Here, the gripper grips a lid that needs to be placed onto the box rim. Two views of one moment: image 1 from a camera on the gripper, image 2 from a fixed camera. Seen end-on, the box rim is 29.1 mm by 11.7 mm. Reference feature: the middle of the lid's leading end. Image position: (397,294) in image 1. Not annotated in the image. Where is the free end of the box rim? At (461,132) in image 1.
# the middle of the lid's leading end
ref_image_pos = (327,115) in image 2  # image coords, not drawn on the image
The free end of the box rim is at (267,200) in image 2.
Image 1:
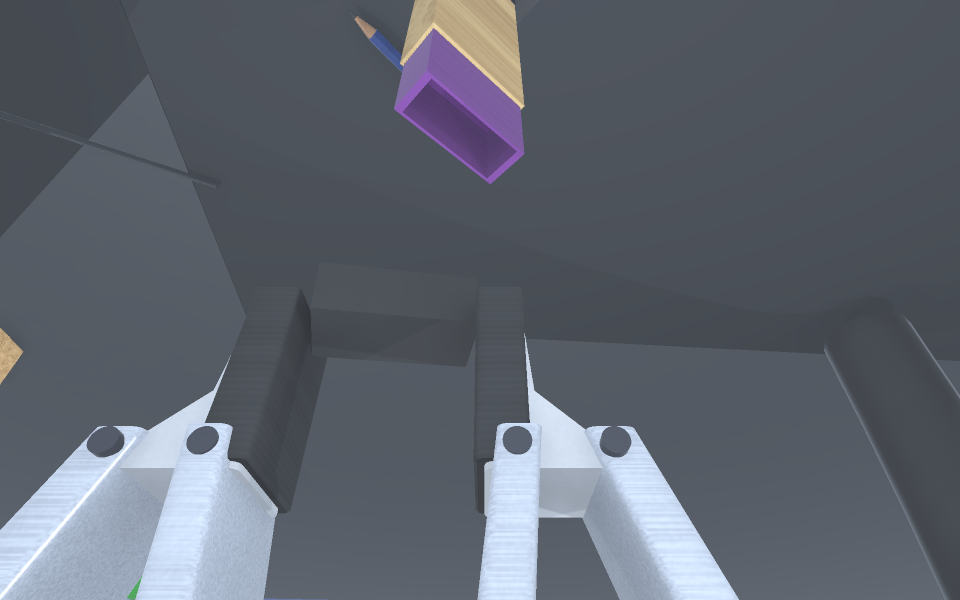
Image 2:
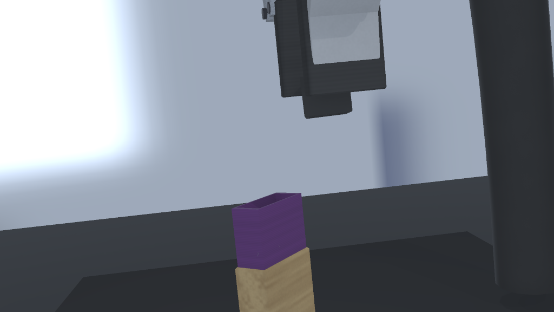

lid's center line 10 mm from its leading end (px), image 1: (395,328)
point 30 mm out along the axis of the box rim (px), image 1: (456,216)
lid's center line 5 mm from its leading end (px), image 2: (325,101)
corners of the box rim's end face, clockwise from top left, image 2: (231,208), (276,192), (301,192), (258,209)
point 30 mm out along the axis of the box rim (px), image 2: (259,120)
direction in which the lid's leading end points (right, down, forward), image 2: [0.12, 0.99, 0.04]
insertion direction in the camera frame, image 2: [0.10, 0.99, 0.11]
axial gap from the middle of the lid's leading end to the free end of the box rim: 29.8 mm
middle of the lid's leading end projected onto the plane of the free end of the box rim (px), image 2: (334,199)
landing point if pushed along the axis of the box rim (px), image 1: (409,209)
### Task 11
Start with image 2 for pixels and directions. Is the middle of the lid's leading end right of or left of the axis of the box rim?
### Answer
right
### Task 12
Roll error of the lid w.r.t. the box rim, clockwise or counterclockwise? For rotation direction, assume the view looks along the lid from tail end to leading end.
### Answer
counterclockwise
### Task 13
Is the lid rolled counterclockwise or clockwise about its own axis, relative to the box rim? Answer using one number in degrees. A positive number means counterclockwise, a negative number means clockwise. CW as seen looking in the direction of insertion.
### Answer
30
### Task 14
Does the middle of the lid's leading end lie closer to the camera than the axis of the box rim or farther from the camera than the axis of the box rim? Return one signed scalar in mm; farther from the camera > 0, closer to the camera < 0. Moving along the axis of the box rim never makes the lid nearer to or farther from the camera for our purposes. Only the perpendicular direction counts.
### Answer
-9.8
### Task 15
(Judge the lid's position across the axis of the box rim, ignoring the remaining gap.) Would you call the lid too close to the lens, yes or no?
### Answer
Yes
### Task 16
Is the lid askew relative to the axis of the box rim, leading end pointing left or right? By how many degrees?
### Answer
1 degree right
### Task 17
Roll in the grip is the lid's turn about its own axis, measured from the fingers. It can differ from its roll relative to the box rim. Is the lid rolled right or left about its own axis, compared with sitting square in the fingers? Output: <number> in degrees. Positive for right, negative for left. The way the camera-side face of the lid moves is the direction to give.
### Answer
-13
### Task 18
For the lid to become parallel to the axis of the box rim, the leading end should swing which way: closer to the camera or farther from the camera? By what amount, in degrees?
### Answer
4 degrees farther
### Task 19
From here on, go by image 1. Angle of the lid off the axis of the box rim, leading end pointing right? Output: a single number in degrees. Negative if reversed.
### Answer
-4
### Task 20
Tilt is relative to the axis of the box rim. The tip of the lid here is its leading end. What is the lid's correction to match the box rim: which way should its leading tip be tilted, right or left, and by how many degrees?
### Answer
Right, 4 degrees
